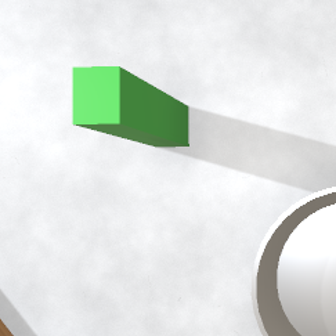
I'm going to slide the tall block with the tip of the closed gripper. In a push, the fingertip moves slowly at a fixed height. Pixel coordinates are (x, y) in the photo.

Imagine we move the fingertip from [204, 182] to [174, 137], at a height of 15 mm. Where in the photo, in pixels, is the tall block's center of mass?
[141, 113]

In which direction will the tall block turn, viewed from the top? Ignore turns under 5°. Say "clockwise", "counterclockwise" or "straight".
straight
